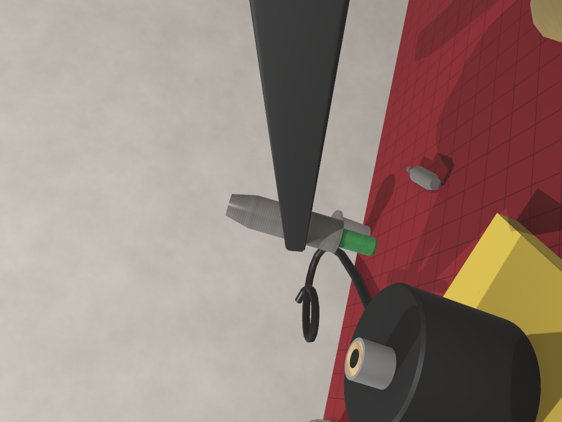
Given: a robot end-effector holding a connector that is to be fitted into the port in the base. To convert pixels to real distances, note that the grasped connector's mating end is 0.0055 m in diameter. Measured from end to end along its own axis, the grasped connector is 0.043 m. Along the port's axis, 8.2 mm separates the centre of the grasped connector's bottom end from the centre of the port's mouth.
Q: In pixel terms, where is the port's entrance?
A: (354, 358)
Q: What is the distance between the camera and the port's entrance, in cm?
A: 15.4 cm
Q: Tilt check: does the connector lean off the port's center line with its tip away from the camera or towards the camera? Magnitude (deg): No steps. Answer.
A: 8 degrees towards
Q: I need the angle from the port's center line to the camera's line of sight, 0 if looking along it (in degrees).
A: 66
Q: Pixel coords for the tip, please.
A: (374, 247)
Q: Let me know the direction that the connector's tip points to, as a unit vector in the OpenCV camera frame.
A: [0.96, 0.28, 0.07]
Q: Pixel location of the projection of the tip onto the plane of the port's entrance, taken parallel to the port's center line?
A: (400, 256)
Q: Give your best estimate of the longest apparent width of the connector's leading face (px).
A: 13
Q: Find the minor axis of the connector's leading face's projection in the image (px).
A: 4
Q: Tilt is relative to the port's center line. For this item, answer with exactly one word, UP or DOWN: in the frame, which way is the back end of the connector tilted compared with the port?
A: DOWN
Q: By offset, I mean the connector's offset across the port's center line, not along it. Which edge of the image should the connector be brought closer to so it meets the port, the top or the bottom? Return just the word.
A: bottom
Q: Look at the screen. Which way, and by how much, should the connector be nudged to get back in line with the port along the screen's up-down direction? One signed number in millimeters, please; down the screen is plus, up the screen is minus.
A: +32 mm
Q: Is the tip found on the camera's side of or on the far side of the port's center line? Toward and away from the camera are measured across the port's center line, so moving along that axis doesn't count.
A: camera's side
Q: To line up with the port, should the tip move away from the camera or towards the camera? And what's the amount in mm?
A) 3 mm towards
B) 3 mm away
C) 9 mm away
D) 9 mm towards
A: C
